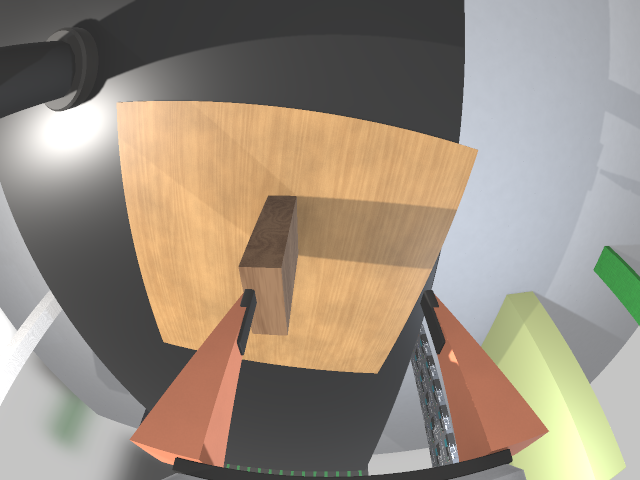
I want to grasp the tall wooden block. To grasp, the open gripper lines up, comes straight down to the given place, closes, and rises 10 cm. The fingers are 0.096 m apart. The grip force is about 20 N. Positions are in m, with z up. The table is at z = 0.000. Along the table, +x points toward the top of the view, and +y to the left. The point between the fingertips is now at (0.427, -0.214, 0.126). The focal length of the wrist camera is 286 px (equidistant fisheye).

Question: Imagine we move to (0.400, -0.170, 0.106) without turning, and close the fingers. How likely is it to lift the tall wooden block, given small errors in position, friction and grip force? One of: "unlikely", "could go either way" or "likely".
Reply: could go either way

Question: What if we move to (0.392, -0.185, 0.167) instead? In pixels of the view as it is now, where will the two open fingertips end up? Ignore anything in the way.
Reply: (204, 383) and (371, 392)

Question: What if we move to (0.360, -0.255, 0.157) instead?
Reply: (325, 401) and (461, 391)

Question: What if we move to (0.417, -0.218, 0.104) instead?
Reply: (269, 284) and (414, 285)

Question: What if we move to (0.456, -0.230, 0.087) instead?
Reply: (286, 219) and (436, 221)

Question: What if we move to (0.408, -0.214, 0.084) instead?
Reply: (270, 276) and (401, 277)

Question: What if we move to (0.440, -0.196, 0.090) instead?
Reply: (237, 243) and (384, 245)

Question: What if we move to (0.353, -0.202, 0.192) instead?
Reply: (240, 447) and (393, 450)

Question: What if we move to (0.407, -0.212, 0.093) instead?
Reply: (264, 285) and (400, 286)
